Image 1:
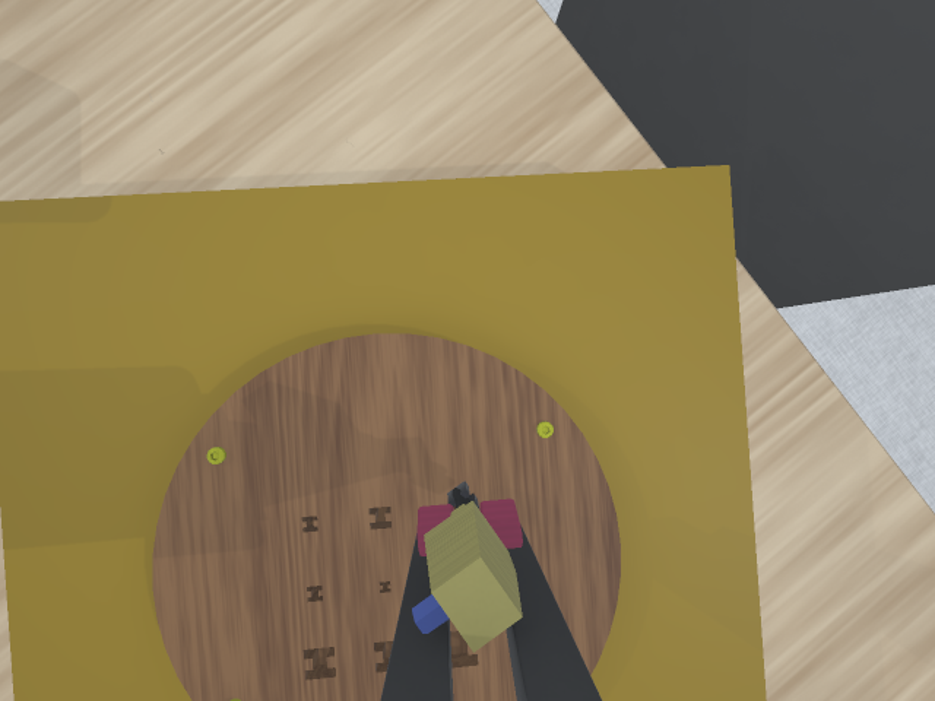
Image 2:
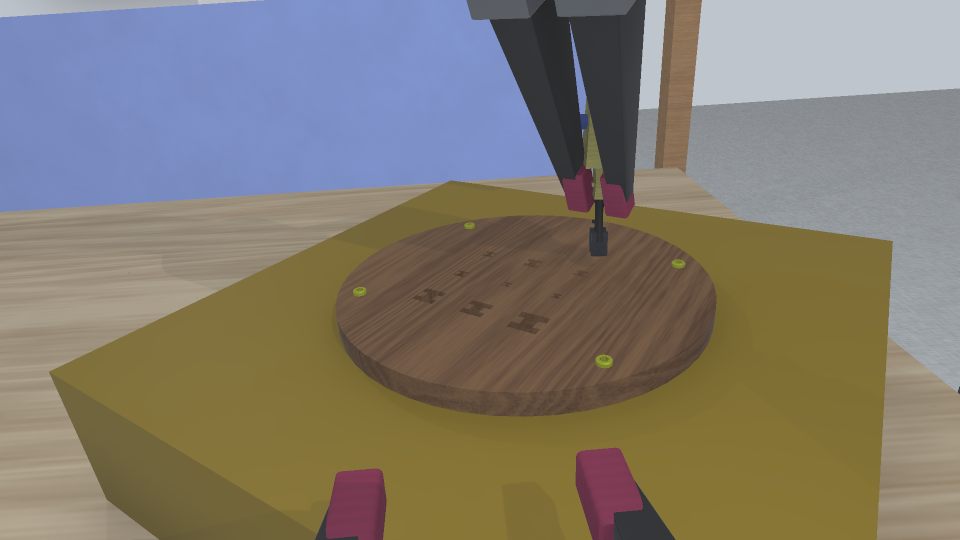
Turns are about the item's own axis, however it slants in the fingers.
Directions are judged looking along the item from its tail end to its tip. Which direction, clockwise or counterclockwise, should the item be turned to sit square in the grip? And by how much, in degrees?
30.8 degrees clockwise
